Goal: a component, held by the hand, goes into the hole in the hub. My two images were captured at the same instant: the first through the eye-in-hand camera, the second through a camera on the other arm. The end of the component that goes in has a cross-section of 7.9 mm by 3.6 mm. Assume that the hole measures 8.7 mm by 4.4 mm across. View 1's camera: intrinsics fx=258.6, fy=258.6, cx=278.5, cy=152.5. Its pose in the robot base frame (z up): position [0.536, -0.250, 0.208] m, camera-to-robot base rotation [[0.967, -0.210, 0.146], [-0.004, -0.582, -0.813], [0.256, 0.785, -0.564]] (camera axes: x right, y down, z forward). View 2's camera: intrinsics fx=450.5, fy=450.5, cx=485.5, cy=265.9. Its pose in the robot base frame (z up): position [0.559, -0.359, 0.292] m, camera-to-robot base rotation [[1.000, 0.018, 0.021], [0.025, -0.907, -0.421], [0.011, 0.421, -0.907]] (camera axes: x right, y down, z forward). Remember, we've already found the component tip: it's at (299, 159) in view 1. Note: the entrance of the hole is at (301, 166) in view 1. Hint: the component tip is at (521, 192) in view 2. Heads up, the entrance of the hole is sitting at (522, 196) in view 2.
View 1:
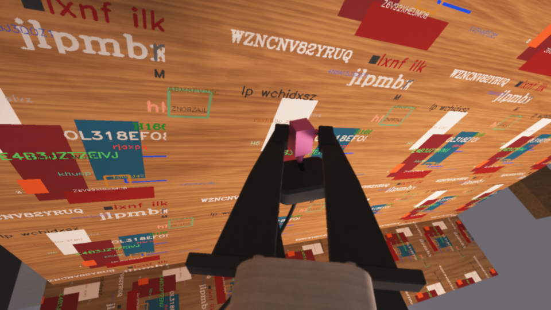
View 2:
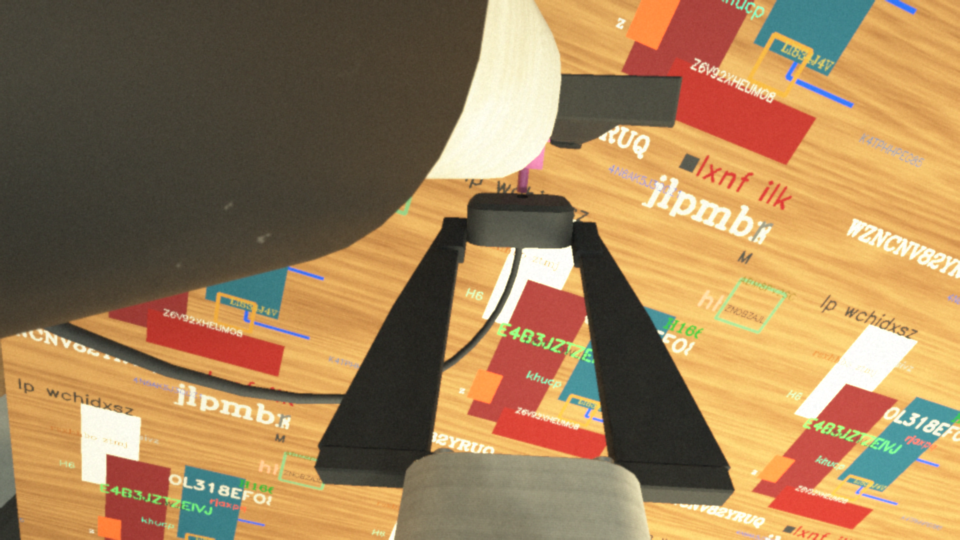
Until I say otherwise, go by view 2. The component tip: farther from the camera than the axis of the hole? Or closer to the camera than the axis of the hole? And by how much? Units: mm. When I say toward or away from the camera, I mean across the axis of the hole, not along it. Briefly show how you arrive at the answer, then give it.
View 2: tip at (521, 192), hole at (522, 196)
View 1: tip at (299, 159), hole at (301, 166)
Let g be the gap along the axis, d the offset away from view 2's camera, and s the offset to the right in view 2
s ≈ -0.4 mm
In view 2 it looks 1.6 mm out along the axis: 0.98 g + 0.17 d = 1.6
In view 1 it looks 5.0 mm out along the axis: 0.62 g + 0.76 d + 0.2 s = 5.0
Solving: g = 0.6 mm, d = 6.2 mm
=> Farther, 6.2 mm
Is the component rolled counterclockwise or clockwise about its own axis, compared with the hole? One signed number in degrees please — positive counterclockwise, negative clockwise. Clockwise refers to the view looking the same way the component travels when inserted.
+8
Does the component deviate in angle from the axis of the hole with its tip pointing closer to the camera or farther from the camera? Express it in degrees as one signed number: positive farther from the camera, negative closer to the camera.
-7
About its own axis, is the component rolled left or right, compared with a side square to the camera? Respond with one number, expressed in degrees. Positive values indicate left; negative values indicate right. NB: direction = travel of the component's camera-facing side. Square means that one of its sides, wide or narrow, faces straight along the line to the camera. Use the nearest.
-10
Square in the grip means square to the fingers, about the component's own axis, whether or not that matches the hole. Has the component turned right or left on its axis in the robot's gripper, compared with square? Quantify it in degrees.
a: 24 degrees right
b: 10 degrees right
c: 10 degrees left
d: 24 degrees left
a
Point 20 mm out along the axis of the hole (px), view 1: (302, 148)
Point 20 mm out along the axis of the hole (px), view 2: (525, 145)
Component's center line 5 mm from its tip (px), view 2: (522, 180)
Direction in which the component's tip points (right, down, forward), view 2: [-0.08, 0.97, 0.21]
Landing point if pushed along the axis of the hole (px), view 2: (521, 193)
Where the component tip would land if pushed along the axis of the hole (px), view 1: (299, 160)
